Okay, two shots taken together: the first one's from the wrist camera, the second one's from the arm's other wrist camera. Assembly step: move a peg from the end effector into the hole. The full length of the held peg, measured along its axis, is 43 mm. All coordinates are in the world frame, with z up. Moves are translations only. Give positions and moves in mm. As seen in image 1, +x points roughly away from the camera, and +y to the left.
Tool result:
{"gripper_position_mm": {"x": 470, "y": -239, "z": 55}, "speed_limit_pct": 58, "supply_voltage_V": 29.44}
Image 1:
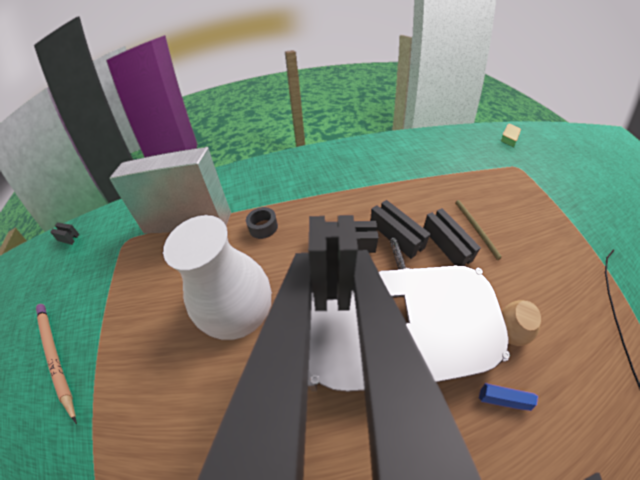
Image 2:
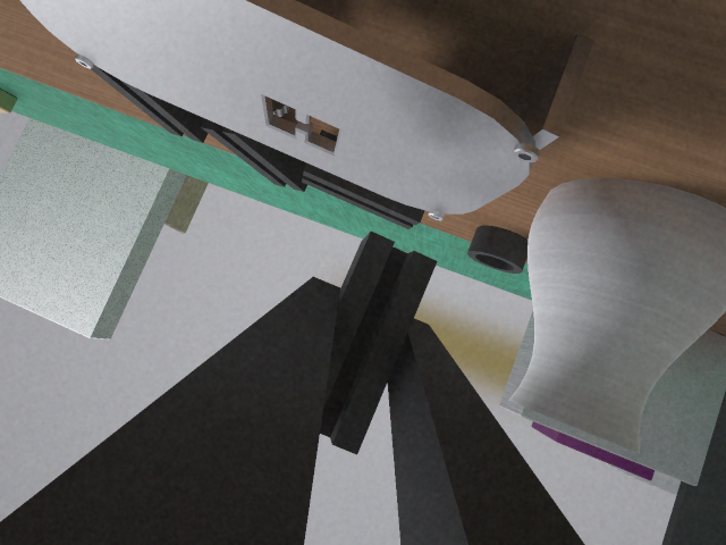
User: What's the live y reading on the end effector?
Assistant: -239 mm
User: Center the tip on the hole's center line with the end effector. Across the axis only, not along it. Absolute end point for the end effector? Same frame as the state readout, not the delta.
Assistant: {"x": 474, "y": -269, "z": 55}
